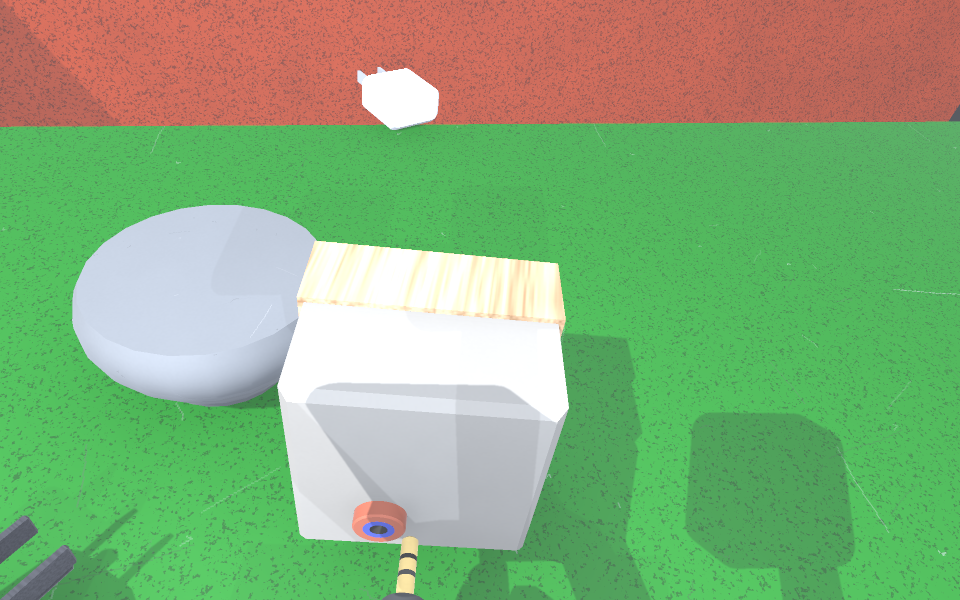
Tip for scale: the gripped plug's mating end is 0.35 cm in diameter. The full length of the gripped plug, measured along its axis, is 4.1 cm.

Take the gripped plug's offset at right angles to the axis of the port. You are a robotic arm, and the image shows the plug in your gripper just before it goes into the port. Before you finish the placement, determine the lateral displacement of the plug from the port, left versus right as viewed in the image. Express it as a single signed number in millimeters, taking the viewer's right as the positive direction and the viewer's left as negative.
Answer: +6.8 mm
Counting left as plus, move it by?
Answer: 6.8 mm
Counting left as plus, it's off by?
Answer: -6.8 mm
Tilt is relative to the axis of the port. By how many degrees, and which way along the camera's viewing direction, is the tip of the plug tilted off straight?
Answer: 6° away from the camera
